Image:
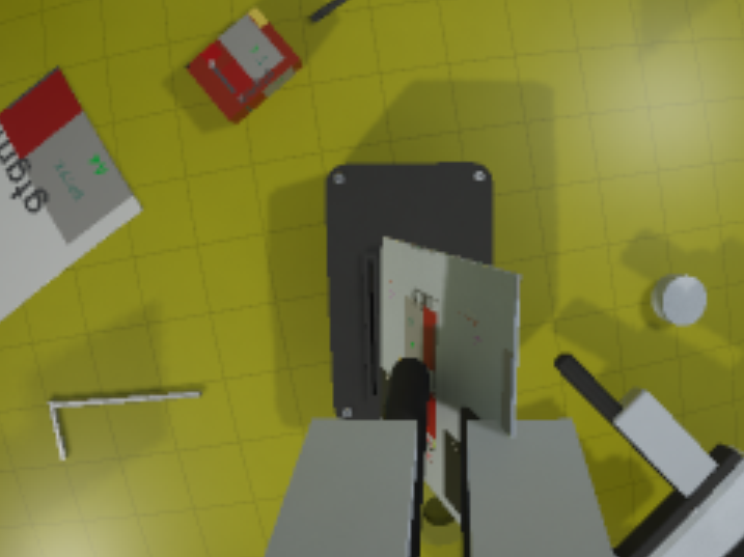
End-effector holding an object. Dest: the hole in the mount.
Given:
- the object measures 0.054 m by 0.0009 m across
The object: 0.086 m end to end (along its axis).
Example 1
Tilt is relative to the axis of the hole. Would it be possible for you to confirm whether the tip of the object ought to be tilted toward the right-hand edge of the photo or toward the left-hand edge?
It ought to be tilted toward the right-hand edge.
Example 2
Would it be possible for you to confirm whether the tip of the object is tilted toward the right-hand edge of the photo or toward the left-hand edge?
It is tilted toward the left-hand edge.
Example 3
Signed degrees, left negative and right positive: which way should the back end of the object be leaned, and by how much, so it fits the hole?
-12°
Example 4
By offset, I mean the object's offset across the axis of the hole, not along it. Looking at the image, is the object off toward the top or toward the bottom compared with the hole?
It's off toward the top of the image.
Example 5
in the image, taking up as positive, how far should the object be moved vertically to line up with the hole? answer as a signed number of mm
-14 mm
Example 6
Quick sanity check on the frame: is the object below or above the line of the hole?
Above
